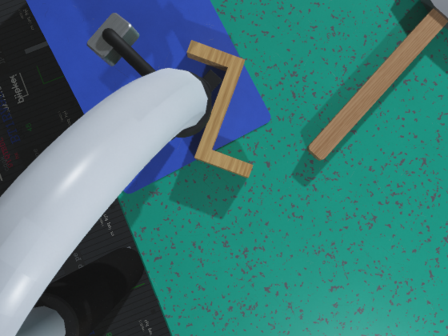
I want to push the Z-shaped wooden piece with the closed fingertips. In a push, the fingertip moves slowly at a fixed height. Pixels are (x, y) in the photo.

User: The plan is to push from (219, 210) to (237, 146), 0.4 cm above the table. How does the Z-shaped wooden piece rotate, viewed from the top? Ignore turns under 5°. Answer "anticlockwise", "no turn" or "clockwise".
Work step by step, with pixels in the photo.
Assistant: In the photo, it goes mostly up.
The center of mass is at (219, 109).
The push's line passes right of the center of mass.
Pushing up, right of the center of mass, turns it counterclockwise.
Answer: anticlockwise
